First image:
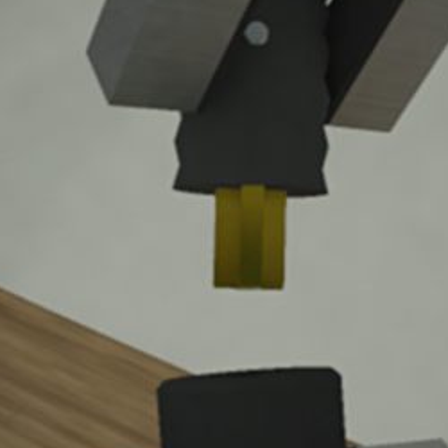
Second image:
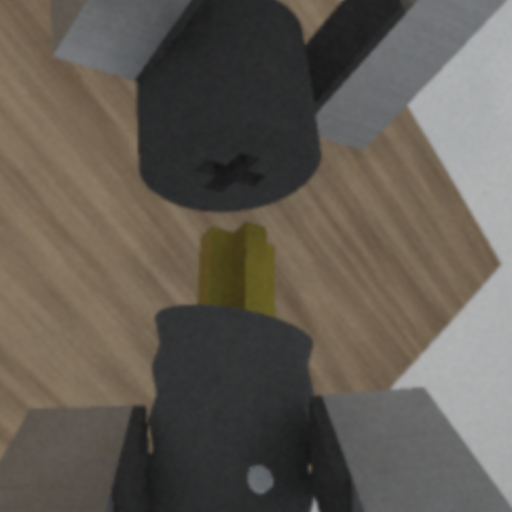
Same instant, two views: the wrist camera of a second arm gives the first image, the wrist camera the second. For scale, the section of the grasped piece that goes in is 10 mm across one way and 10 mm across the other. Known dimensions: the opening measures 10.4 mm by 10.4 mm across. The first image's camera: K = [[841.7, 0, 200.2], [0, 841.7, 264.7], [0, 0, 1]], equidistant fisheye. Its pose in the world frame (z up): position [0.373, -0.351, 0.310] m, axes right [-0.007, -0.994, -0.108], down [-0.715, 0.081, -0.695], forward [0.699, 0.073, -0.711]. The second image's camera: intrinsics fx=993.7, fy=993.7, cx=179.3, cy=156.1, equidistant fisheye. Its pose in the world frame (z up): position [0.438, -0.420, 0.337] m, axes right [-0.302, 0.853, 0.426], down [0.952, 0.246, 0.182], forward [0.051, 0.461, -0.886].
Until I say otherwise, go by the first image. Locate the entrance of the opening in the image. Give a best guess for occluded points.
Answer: [245, 374]

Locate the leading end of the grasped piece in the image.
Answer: [248, 289]

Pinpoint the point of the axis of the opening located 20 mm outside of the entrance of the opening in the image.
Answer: [235, 236]

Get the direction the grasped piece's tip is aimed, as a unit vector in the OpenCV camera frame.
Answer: [-0.03, 1.00, -0.07]

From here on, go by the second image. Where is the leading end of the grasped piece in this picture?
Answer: [237, 239]

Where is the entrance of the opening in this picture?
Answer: [230, 173]

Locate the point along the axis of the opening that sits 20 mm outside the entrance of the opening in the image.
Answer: [241, 299]

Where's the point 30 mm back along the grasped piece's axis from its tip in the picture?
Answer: [233, 449]

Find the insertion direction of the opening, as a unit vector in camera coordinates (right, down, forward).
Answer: [-0.05, -0.84, 0.54]

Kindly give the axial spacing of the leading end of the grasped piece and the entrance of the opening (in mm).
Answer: 12 mm

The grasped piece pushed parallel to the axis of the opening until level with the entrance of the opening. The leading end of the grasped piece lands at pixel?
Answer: [231, 164]

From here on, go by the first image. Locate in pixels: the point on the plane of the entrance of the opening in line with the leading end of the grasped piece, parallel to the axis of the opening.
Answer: [254, 374]

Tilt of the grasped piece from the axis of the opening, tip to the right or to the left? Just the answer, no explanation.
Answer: Left

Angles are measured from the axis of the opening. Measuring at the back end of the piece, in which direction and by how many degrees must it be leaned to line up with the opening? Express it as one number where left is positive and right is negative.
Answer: +6°

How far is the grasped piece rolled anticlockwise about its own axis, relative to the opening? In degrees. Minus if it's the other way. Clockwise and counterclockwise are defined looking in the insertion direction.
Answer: 3

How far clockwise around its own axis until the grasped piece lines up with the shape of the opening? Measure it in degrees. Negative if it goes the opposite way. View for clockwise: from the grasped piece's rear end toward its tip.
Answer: 3

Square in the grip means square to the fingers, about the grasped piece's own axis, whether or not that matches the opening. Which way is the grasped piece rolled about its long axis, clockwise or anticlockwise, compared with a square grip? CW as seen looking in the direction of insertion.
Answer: Clockwise

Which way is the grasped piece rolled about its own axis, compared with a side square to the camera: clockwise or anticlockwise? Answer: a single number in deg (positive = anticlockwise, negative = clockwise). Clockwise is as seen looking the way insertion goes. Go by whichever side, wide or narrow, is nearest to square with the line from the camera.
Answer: 3

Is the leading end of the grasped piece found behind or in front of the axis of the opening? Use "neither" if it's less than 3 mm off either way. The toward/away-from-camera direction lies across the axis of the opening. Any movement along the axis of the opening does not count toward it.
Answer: neither

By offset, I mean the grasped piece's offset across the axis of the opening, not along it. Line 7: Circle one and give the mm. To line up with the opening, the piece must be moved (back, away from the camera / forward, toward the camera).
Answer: Back, away from the camera, 2 mm
